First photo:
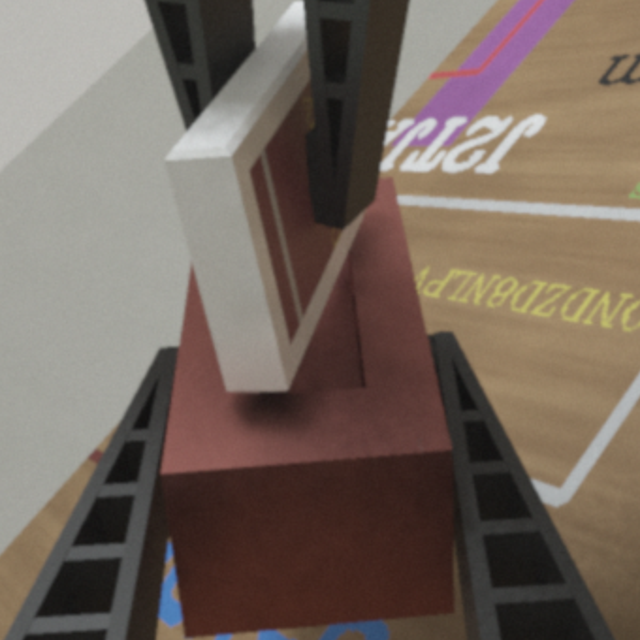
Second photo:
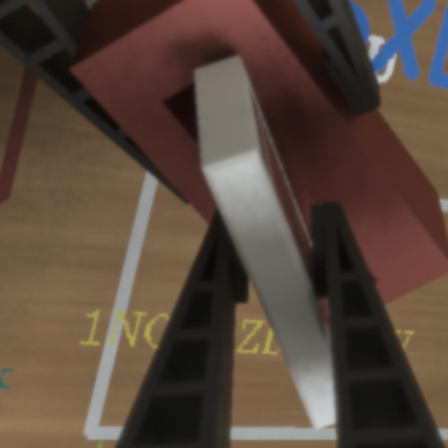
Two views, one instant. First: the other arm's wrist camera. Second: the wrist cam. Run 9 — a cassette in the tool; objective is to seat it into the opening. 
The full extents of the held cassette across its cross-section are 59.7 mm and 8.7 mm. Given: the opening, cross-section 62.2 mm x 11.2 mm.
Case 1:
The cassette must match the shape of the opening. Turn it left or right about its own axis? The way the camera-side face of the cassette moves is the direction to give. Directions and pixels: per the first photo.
Right
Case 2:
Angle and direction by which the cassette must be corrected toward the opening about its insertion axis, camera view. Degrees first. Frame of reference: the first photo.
15.8° counterclockwise
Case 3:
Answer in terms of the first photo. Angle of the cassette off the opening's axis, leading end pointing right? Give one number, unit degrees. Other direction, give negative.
7.3
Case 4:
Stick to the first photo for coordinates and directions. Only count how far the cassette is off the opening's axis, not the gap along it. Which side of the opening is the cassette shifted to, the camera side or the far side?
The camera side, 5 mm.
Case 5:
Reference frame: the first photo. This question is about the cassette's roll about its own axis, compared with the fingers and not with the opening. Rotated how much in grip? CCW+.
+14.0°
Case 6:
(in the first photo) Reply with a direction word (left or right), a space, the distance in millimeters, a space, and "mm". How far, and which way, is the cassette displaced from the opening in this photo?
left 1 mm
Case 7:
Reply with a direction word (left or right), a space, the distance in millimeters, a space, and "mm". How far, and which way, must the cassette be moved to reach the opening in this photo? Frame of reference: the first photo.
right 1 mm
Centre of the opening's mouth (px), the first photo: (318, 279)
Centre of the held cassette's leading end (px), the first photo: (312, 279)
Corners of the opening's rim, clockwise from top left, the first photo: (282, 199), (343, 195), (366, 387), (284, 394)
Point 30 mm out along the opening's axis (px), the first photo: (306, 104)
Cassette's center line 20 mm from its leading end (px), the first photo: (287, 164)
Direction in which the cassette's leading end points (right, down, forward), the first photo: [0.16, 0.89, 0.43]
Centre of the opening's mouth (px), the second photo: (276, 196)
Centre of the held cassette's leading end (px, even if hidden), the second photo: (267, 187)
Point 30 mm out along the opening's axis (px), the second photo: (276, 300)
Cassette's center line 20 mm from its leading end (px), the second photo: (277, 247)
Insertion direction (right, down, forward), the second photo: [-0.06, -0.50, 0.86]
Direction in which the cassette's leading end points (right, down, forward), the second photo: [-0.17, -0.43, 0.88]
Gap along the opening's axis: 3 mm
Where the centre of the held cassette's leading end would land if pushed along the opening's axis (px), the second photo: (267, 179)
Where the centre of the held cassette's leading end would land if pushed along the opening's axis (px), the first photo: (314, 294)
